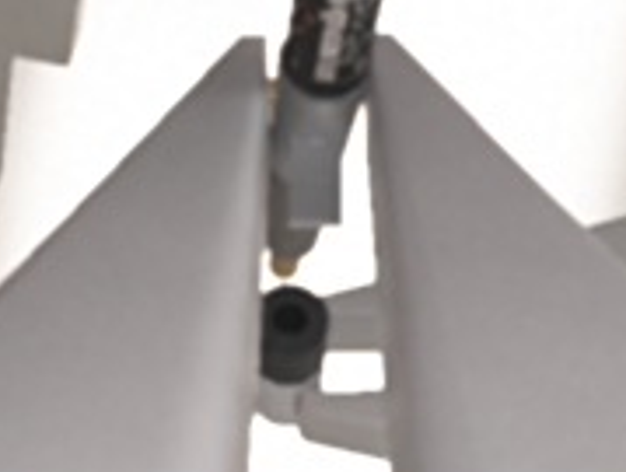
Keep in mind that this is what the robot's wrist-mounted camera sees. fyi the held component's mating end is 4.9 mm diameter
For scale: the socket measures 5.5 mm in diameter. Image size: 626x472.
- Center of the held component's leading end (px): (283, 265)
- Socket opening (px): (289, 319)
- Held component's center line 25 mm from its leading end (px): (299, 187)
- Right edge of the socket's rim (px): (307, 319)
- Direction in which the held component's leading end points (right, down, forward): [-0.10, 0.52, 0.85]
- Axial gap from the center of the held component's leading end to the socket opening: 20.0 mm
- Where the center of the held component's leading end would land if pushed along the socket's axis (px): (280, 322)
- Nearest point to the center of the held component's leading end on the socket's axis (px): (293, 262)
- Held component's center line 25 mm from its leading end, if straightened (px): (287, 180)

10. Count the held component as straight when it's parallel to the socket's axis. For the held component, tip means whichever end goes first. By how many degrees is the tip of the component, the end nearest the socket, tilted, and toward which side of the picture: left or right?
3.6° to the left

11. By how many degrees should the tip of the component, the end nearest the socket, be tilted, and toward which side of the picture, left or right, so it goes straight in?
3.6° to the right

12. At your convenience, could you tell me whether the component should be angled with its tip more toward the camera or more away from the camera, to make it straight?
Toward

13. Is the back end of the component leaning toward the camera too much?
Yes
